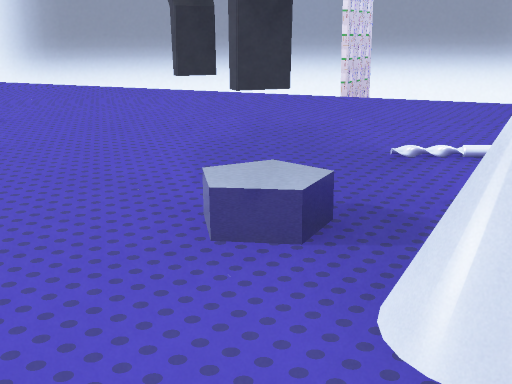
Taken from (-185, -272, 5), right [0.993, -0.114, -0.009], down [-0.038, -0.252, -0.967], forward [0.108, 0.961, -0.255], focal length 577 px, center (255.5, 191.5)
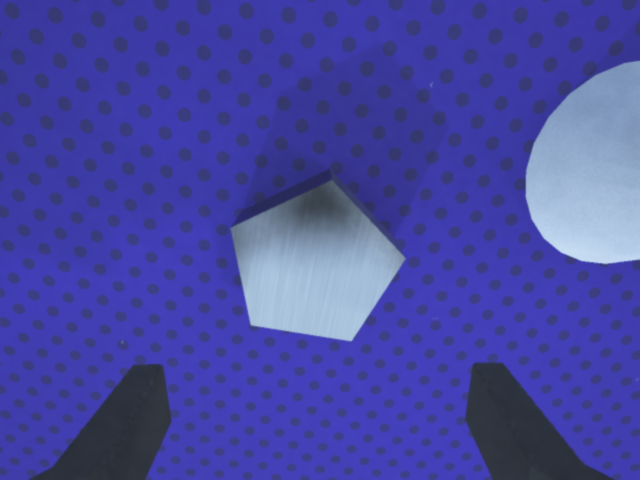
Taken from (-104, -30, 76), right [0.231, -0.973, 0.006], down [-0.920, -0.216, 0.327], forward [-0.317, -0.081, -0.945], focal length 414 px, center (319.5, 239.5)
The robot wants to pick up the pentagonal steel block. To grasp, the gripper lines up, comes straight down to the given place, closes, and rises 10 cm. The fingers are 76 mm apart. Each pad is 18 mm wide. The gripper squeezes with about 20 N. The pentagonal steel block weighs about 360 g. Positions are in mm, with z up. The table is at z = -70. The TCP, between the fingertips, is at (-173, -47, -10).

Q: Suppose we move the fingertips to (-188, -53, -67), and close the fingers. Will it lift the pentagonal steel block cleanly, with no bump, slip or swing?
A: No

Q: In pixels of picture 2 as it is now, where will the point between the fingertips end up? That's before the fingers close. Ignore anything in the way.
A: (324, 330)

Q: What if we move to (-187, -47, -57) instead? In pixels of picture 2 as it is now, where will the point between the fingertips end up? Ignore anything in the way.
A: (309, 339)

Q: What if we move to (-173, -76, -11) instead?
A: (427, 413)

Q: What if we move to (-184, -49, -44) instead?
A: (317, 355)
